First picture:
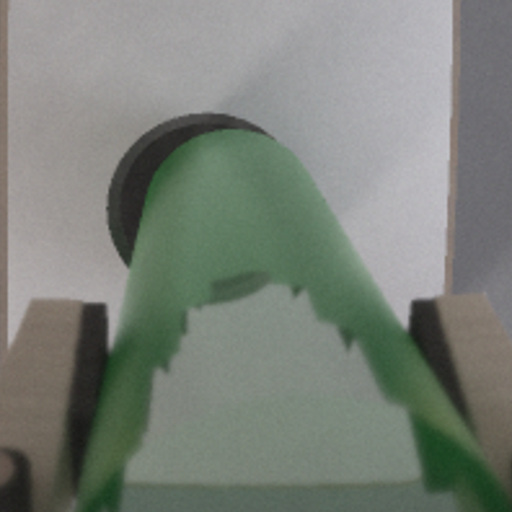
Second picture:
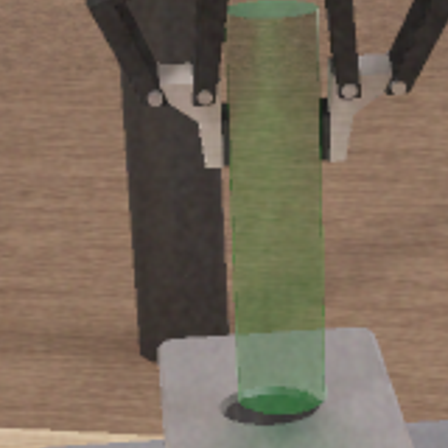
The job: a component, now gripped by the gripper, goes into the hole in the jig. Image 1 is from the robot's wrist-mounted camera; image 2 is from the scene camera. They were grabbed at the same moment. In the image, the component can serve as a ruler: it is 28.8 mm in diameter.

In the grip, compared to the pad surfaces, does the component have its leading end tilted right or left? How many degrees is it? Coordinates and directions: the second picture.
0.0°
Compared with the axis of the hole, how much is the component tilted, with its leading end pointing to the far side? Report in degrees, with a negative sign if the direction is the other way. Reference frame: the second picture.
-1.0
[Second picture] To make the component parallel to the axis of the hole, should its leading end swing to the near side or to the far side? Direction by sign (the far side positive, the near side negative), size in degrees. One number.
1.0
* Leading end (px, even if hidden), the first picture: (231, 213)
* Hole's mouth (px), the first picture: (206, 210)
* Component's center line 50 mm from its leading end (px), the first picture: (244, 292)
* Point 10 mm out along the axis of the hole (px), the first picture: (206, 223)
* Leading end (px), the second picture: (281, 400)
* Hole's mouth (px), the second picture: (269, 405)
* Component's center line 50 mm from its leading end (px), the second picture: (277, 252)
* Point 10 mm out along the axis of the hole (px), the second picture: (268, 377)
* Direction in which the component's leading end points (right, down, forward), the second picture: [0.03, 0.89, 0.45]
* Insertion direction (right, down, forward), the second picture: [0.04, 0.88, 0.46]
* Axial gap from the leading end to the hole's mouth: 2 mm
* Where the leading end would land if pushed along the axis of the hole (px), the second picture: (282, 404)
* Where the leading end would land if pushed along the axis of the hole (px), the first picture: (231, 211)
